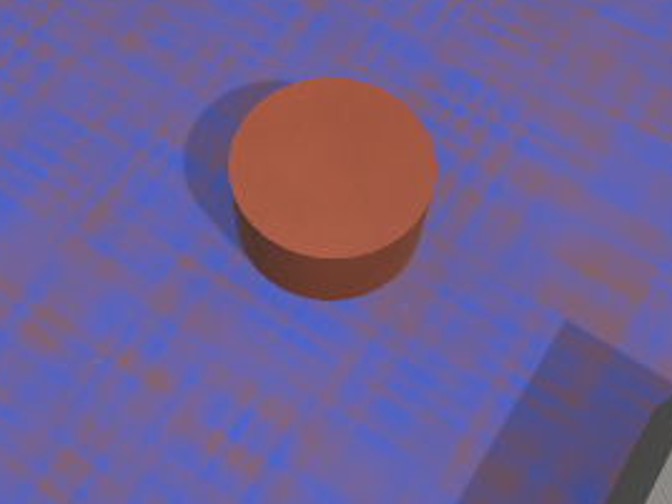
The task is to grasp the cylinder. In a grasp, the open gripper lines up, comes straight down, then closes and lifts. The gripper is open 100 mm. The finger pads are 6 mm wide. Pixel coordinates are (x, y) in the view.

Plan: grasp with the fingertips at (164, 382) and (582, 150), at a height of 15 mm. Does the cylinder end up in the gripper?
No.
